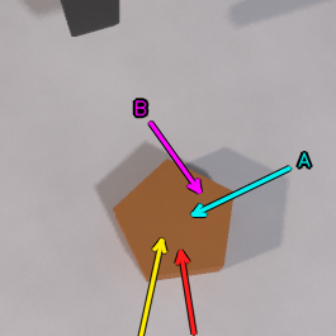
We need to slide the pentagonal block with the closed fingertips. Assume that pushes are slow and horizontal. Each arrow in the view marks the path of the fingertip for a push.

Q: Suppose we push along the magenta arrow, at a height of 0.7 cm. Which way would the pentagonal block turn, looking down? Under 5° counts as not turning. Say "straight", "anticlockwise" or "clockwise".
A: clockwise
